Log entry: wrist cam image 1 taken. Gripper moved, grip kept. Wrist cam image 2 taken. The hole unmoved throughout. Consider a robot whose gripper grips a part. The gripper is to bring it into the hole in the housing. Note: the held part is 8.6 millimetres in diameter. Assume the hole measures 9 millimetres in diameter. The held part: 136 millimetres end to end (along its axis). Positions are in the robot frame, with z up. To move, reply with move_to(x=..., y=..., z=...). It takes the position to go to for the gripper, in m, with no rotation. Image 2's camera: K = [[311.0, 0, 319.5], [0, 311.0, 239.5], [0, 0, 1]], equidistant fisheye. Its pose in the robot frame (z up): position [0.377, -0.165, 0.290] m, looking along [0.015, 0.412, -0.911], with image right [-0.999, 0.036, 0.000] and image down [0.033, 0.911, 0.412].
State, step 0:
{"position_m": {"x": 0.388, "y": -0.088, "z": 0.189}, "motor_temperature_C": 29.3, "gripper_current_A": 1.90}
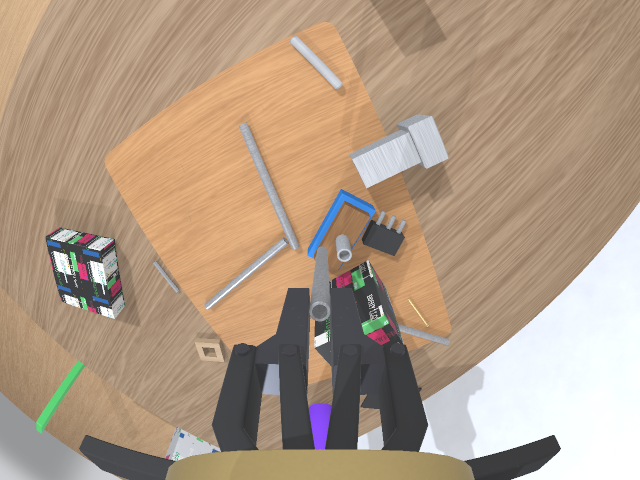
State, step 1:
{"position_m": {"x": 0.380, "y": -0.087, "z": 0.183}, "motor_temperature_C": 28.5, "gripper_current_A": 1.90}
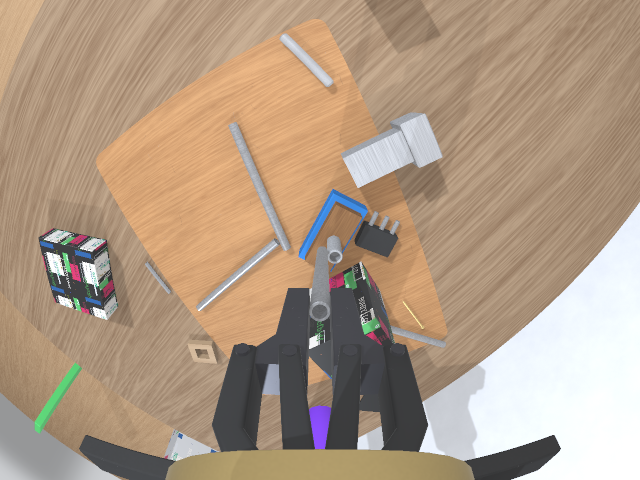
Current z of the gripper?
0.183 m
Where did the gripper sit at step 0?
{"x": 0.388, "y": -0.088, "z": 0.189}
